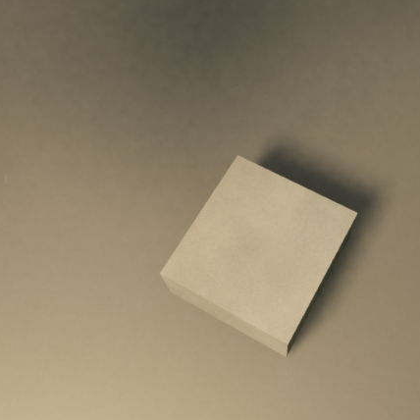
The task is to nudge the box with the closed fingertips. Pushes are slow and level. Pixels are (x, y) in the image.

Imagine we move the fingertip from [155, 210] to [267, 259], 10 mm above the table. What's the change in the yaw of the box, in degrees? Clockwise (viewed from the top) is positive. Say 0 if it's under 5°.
0
